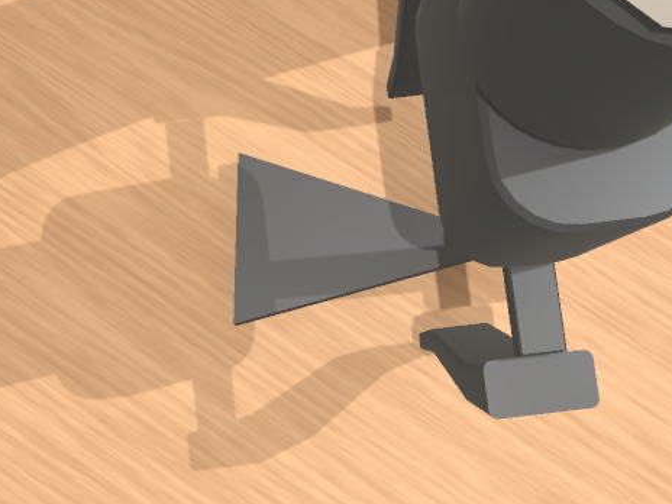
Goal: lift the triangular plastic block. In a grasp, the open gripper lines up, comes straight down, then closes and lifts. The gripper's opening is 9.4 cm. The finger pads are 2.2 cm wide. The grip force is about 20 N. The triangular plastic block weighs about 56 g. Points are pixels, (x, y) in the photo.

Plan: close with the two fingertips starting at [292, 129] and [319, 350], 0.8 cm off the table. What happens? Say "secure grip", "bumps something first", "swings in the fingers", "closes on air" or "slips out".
secure grip
